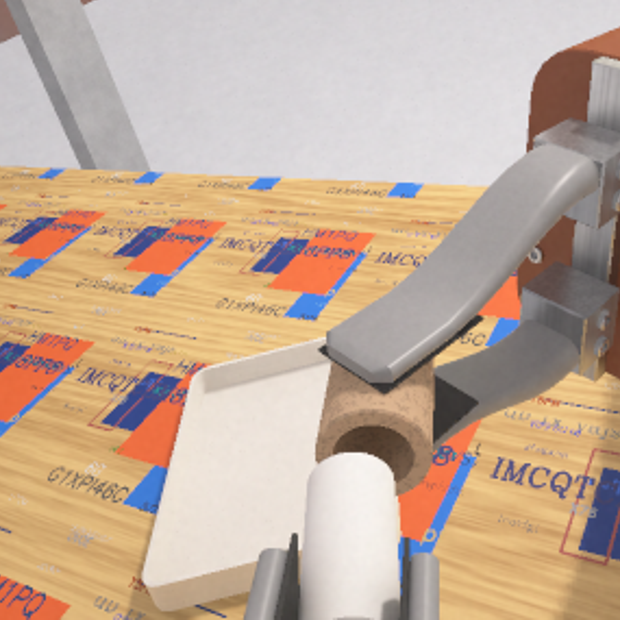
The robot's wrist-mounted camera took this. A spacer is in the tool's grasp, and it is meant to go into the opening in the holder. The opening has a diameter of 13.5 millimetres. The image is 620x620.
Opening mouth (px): (373, 457)
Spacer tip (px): (350, 485)
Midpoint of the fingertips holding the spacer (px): (351, 588)
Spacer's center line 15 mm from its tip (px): (350, 590)
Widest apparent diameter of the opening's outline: 82 px
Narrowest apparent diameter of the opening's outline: 62 px
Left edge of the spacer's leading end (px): (307, 484)
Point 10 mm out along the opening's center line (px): (368, 508)
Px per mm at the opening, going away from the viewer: 4.6
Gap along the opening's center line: 20.0 mm
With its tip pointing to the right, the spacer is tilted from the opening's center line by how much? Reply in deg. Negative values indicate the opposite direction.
-5.7
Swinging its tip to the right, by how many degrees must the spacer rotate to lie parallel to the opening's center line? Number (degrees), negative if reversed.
5.7
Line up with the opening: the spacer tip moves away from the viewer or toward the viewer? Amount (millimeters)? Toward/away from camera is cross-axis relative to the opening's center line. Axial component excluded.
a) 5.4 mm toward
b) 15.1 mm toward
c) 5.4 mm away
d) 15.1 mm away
d
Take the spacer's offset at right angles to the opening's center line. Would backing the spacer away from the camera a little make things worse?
No
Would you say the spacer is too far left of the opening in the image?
Yes
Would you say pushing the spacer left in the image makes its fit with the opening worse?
Yes
